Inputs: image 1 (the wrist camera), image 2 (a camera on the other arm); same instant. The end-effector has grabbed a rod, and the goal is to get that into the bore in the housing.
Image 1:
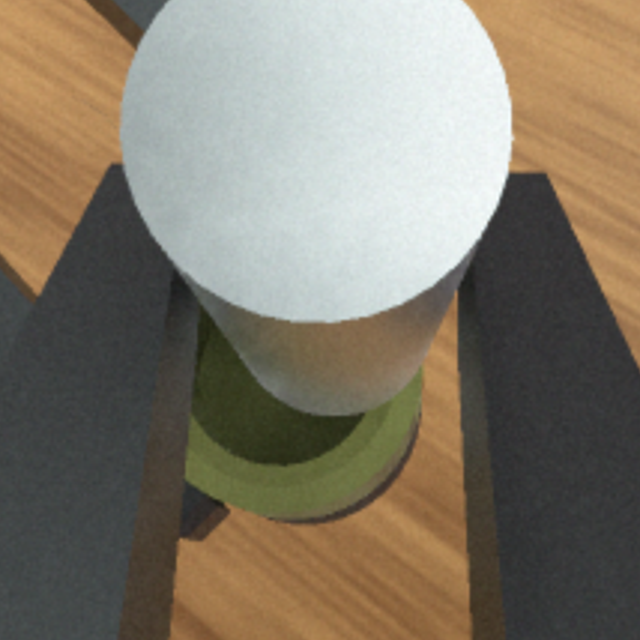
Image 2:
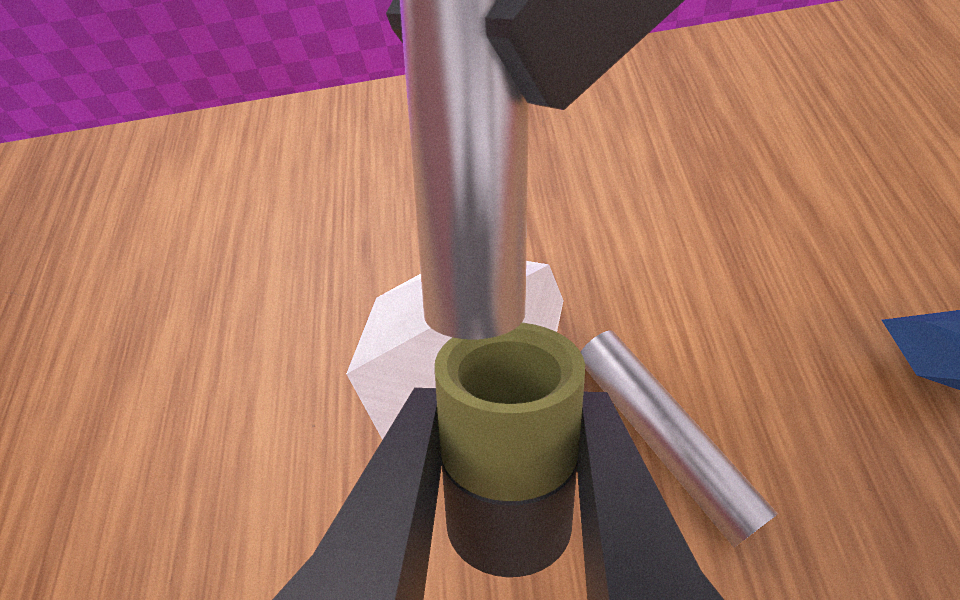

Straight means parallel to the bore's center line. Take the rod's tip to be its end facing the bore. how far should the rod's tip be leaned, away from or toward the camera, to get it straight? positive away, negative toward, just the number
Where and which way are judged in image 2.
+3°
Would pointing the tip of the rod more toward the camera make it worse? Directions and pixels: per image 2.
Yes
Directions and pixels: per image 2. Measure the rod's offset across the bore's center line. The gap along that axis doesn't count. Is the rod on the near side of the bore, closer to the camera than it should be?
No
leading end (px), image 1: [332, 311]
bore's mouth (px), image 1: [276, 358]
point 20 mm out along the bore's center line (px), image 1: [256, 327]
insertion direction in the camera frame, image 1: [0.10, 0.36, 0.93]
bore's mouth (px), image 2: [509, 362]
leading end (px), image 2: [474, 312]
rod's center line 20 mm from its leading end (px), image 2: [470, 189]
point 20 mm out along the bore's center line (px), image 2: [509, 251]
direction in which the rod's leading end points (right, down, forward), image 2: [0.02, 0.88, 0.47]
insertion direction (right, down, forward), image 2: [0.02, 0.86, 0.51]
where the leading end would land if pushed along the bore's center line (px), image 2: [476, 355]
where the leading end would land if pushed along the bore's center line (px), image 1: [337, 324]
